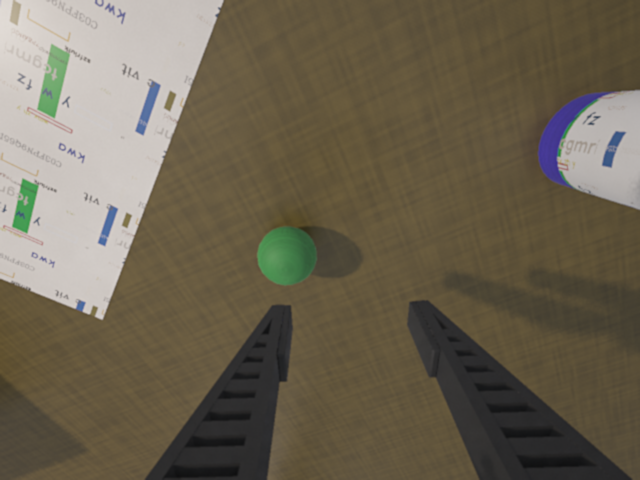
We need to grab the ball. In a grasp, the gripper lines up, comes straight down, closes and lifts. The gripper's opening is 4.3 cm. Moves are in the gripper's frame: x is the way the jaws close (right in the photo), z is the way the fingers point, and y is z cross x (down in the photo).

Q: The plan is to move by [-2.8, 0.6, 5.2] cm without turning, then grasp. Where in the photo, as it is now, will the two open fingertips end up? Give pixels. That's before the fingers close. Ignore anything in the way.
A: [248, 268] and [329, 265]

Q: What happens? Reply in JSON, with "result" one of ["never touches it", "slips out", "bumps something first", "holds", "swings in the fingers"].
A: {"result": "slips out"}

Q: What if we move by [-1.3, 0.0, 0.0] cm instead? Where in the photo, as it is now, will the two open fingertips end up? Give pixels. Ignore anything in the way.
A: [257, 317] and [373, 314]

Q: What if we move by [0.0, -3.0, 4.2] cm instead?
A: [294, 206] and [388, 203]

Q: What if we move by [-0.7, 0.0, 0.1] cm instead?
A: [273, 315] and [387, 312]

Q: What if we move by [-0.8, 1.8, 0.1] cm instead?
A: [275, 352] and [383, 349]
